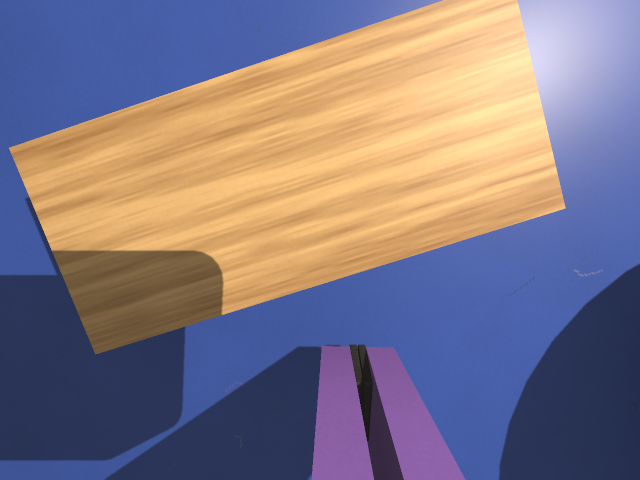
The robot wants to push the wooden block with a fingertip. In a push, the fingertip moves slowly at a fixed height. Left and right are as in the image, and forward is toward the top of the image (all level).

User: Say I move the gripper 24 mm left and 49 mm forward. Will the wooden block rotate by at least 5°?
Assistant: Yes.
